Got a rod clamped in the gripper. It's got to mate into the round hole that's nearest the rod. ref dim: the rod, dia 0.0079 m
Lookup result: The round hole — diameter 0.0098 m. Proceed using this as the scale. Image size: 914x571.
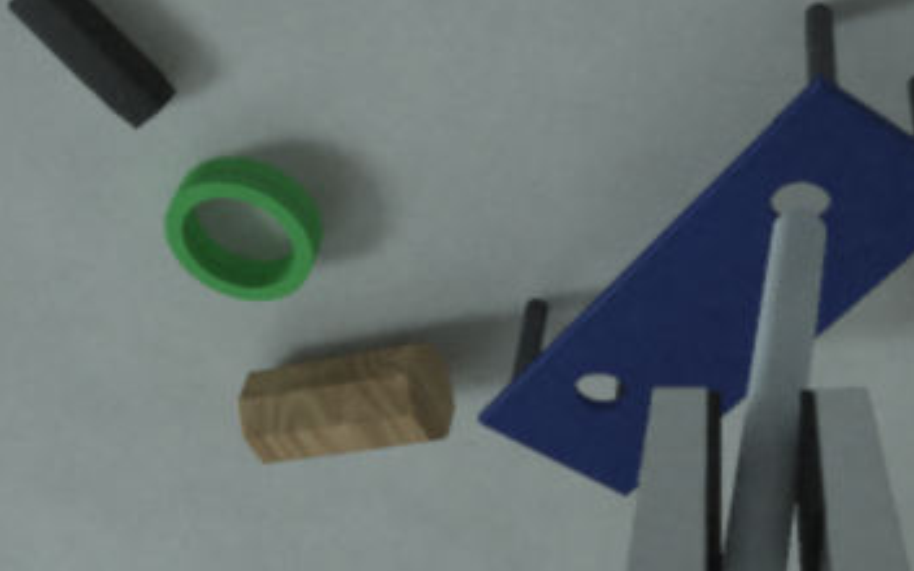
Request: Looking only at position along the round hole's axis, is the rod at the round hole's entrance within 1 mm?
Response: No
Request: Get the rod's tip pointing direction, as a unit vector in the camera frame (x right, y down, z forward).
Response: [0.13, -0.57, 0.81]
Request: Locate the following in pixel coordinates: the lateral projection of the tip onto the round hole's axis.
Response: (801, 238)
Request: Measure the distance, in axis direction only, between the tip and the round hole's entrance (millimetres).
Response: 7.8
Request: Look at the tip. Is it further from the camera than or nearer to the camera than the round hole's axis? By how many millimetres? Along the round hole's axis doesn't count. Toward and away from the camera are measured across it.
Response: 5.7 mm nearer
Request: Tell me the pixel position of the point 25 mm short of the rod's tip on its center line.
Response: (787, 325)
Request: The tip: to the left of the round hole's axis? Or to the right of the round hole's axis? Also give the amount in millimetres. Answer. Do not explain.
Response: 0.3 mm right
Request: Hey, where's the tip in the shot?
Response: (802, 210)
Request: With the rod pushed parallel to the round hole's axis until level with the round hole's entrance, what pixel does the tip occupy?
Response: (801, 178)
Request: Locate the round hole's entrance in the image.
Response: (800, 206)
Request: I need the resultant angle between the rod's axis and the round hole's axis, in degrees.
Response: 6
